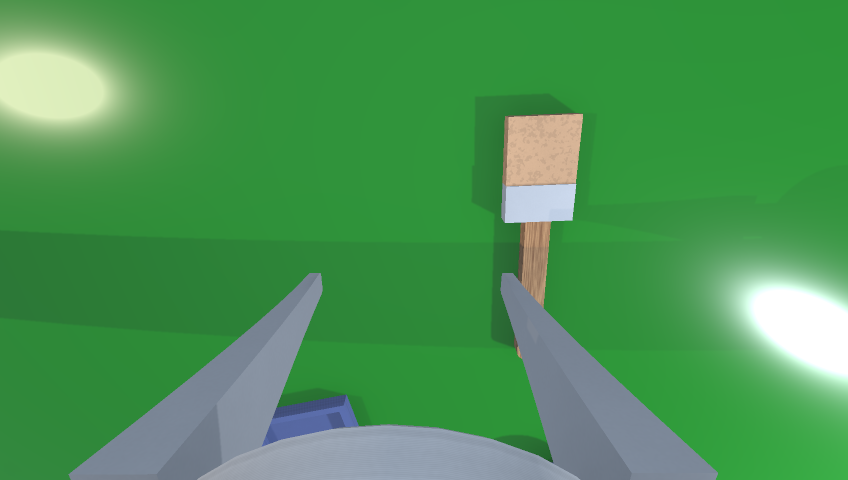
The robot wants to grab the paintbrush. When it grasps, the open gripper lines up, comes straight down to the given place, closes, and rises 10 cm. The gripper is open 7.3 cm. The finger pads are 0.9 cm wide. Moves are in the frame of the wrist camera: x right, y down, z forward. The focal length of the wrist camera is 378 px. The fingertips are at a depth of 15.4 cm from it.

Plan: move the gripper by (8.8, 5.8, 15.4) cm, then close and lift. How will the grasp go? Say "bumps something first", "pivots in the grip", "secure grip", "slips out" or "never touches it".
secure grip

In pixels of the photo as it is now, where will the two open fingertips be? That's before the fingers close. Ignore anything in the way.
(480, 331) and (570, 332)
